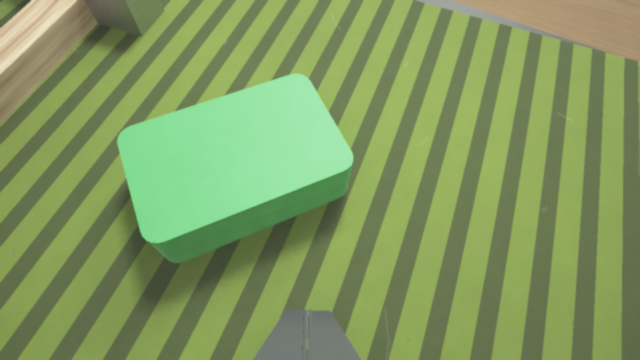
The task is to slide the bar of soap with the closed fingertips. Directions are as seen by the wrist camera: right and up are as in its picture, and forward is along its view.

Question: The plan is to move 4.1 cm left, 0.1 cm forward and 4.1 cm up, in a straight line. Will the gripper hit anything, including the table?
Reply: No

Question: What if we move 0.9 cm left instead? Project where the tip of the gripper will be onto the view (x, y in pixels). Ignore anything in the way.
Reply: (280, 315)

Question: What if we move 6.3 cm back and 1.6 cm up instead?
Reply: (295, 354)
